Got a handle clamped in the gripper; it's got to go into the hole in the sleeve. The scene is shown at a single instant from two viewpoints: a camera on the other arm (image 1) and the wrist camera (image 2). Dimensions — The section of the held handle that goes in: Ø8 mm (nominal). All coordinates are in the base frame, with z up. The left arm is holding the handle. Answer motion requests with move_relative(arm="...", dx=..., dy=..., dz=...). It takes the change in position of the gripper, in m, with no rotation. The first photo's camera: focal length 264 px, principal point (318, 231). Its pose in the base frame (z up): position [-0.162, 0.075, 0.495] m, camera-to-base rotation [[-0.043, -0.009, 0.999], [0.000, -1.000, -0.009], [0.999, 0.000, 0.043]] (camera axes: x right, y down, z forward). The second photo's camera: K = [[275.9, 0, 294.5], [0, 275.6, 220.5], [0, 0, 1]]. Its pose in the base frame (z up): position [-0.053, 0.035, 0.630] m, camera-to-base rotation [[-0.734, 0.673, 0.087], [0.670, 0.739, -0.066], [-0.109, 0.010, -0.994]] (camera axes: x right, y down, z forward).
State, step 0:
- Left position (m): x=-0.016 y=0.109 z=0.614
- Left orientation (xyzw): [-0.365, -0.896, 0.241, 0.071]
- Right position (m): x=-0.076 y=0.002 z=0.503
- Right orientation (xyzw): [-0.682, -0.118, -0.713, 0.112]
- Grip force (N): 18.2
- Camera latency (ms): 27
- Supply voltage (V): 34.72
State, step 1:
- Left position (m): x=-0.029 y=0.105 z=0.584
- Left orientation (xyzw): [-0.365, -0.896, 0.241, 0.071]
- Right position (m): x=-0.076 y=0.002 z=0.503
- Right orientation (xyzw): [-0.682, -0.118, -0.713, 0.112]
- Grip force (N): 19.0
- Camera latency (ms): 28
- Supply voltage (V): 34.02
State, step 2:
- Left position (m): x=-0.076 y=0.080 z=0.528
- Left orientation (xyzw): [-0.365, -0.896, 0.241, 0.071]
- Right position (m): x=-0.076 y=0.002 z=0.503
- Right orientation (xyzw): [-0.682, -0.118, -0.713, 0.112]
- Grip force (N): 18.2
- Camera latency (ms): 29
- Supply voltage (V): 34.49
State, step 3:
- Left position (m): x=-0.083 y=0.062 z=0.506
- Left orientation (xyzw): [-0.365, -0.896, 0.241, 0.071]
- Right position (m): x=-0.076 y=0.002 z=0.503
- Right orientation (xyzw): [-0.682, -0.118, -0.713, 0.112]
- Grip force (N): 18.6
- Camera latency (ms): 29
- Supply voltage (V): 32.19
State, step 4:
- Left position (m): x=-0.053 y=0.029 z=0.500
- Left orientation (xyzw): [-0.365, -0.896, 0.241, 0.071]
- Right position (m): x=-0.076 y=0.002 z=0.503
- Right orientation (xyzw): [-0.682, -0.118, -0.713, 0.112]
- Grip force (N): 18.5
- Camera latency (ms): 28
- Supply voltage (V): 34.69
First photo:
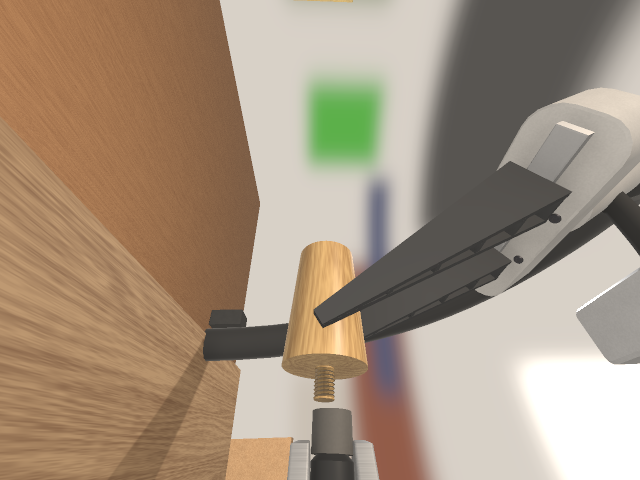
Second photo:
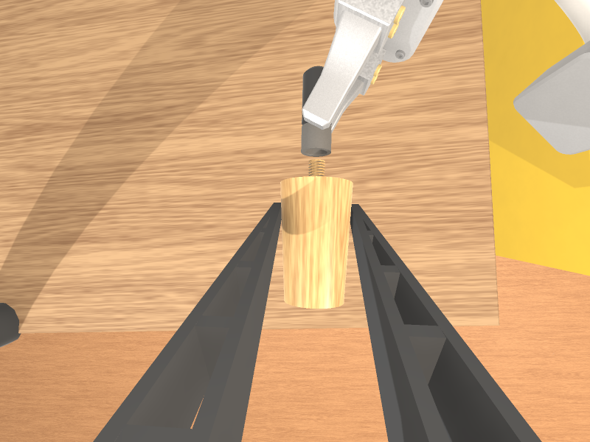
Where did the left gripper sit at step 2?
x=-0.076 y=0.080 z=0.528
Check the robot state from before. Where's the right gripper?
x=-0.076 y=0.002 z=0.503
